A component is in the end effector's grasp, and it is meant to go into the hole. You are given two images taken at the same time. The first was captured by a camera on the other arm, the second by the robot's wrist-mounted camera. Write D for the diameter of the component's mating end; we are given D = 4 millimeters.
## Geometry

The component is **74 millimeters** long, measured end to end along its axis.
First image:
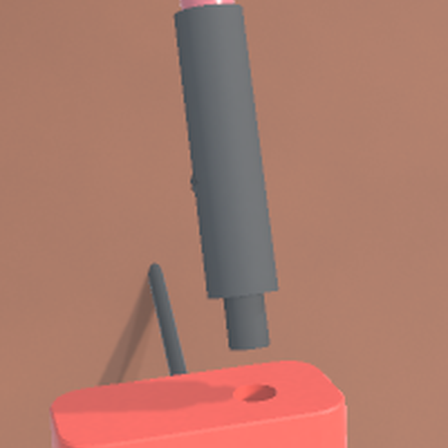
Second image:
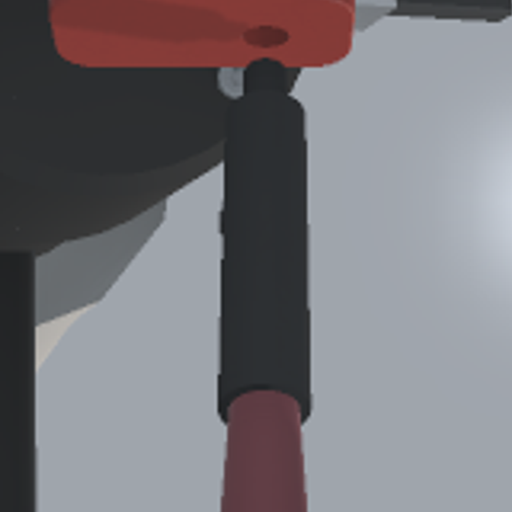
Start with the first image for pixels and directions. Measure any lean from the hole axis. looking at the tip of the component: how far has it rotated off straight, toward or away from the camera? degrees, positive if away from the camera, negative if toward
-16°

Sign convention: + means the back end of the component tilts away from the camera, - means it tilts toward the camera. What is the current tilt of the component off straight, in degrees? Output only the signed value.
+16

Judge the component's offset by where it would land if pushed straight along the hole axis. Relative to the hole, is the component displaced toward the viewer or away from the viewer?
Away from the viewer

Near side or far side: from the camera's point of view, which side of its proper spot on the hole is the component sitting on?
Far side

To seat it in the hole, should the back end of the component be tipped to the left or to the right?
right

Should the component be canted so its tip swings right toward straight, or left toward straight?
Left
